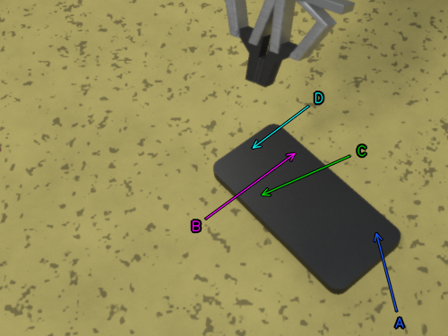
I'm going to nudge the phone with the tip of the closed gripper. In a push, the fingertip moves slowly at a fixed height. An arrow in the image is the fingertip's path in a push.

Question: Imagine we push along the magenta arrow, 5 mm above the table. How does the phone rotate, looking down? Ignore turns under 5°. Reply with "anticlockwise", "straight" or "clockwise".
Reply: clockwise
